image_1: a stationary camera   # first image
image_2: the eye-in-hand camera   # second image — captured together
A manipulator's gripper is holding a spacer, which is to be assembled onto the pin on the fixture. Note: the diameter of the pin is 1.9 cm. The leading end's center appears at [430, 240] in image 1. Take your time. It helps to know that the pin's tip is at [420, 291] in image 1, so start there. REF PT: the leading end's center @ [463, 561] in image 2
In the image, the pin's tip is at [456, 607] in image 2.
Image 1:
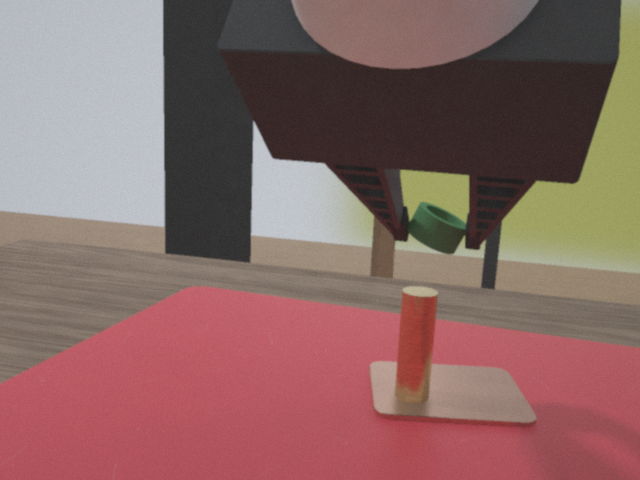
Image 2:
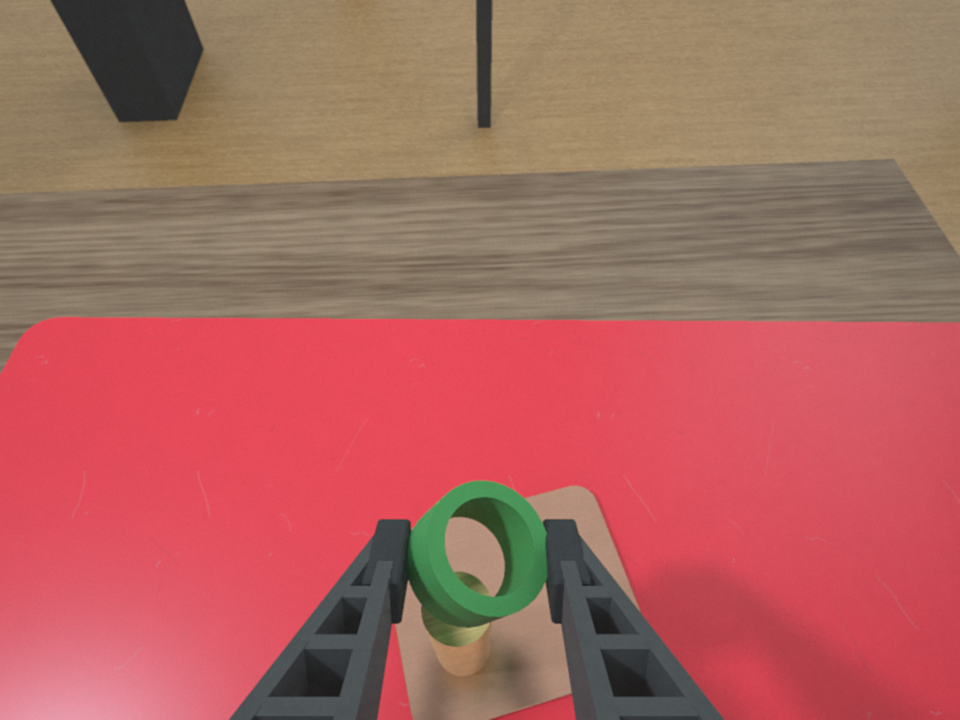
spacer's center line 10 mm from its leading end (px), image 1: [439, 224]
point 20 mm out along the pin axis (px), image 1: [423, 255]
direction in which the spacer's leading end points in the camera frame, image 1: [-0.41, 0.85, 0.33]
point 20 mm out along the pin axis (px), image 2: [453, 589]
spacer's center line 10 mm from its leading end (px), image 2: [480, 551]
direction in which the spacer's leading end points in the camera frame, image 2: [-0.39, 0.49, 0.78]
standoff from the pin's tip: 27.5 mm
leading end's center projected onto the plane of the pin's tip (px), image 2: [466, 590]
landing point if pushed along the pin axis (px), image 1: [426, 289]
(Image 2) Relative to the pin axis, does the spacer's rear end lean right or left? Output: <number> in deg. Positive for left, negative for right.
-23
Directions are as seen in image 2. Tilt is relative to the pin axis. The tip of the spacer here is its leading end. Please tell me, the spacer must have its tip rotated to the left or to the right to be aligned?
To the right.
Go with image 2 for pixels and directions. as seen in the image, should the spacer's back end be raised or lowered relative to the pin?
it should be raised.
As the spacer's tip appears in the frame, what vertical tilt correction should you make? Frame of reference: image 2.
Tip tilted down
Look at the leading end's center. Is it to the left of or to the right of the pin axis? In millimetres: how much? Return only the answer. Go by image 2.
2.6 mm right
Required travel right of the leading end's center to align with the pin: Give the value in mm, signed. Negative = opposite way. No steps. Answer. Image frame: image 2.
-2.6
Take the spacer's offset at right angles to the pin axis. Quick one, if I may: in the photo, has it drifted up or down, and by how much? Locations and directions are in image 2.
Up, 4.5 mm
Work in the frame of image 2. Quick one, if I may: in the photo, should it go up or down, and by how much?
Down, 4.5 mm
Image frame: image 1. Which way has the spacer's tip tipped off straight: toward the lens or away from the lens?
Away from the lens, by 4°.
